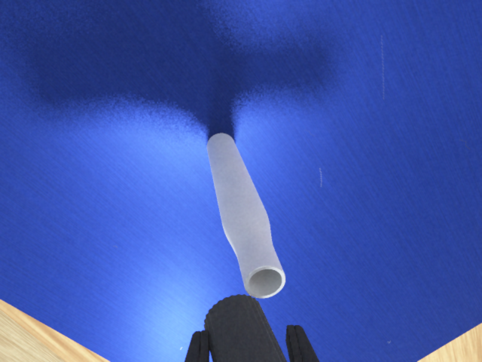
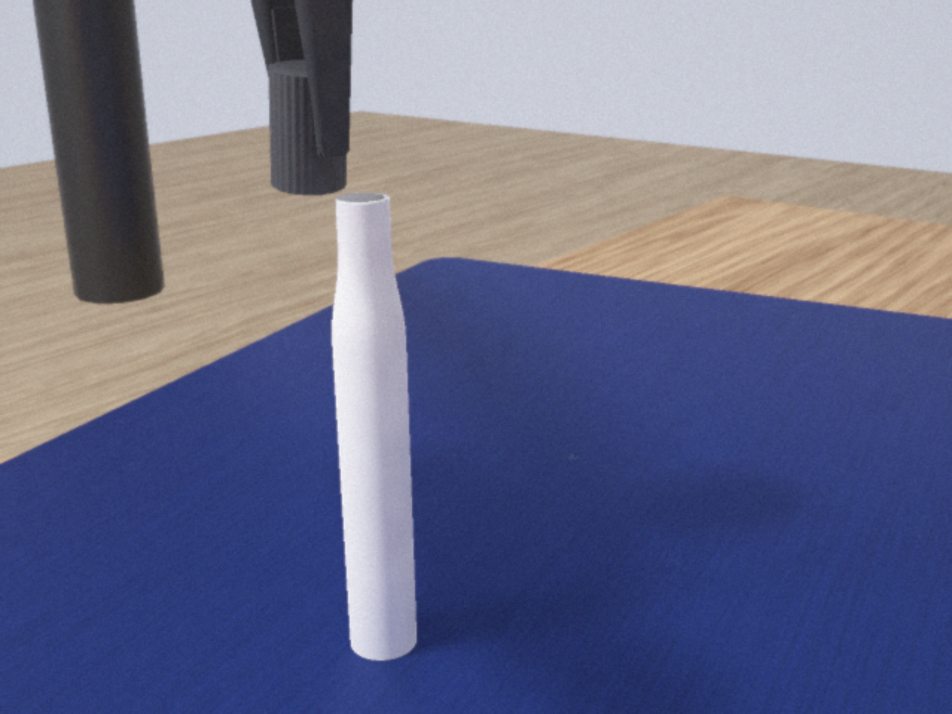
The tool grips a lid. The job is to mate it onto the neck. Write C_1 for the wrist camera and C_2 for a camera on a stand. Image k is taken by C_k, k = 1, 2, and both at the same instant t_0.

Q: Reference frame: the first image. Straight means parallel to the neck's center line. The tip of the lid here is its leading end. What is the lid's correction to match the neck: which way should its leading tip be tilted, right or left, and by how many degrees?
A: Right, 8 degrees
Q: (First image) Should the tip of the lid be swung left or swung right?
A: It should be swung right.
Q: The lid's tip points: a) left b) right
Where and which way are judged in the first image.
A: a
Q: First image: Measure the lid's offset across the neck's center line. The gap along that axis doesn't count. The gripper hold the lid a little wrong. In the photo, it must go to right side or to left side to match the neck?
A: Right side
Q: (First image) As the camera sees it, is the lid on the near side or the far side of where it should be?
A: the far side
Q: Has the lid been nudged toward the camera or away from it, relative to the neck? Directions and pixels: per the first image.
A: Away from it
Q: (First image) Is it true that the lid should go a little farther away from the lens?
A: No
